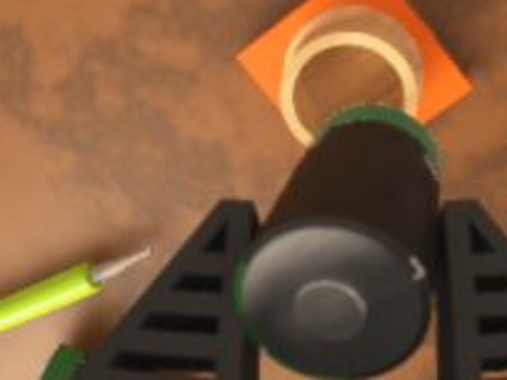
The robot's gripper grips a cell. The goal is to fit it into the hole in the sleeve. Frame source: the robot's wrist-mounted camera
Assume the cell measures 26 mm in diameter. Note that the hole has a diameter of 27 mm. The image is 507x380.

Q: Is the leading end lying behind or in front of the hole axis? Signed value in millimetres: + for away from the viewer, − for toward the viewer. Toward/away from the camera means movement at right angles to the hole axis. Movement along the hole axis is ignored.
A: 0.8
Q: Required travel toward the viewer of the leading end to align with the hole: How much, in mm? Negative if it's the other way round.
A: 0.8
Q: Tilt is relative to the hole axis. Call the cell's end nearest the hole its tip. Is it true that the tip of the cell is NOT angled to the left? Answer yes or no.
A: yes
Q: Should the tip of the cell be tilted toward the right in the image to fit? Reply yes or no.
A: no
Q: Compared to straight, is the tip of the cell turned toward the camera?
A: No
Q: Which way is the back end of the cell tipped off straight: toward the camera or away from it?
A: The back end is tipped toward the camera.
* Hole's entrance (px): x=348, y=98
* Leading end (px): x=373, y=166
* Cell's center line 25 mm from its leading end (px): x=356, y=223
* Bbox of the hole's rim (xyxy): [292, 44, 405, 150]
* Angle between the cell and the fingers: 46°
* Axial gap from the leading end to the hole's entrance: 34.1 mm
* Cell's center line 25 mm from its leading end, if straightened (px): x=368, y=231
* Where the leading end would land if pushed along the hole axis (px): x=378, y=106
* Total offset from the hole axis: 7.4 mm
